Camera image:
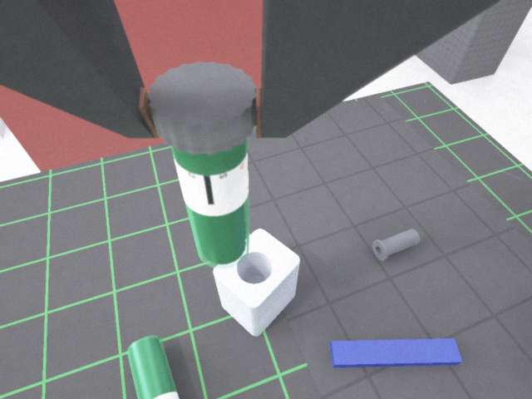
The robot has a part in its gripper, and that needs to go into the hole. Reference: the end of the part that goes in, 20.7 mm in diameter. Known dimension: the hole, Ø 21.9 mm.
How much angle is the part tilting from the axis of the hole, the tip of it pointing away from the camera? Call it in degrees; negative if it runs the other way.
0

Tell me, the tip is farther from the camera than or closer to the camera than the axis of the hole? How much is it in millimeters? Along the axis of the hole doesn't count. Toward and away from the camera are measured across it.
closer, 26.4 mm

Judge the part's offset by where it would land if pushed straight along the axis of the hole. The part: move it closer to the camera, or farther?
Farther

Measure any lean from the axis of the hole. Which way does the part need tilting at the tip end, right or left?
Right

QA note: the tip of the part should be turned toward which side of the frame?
Right
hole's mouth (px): [254, 267]
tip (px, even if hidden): [223, 247]
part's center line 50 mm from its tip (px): [211, 157]
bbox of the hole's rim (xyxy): [236, 251, 272, 284]
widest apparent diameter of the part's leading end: 47 px
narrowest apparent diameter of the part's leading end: 40 px
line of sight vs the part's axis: 31°
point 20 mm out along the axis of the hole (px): [253, 250]
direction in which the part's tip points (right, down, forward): [-0.02, 0.62, 0.78]
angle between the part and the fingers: 20°
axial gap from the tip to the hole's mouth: 70.3 mm
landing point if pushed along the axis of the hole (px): [236, 312]
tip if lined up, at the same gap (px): [249, 192]
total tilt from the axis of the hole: 2°
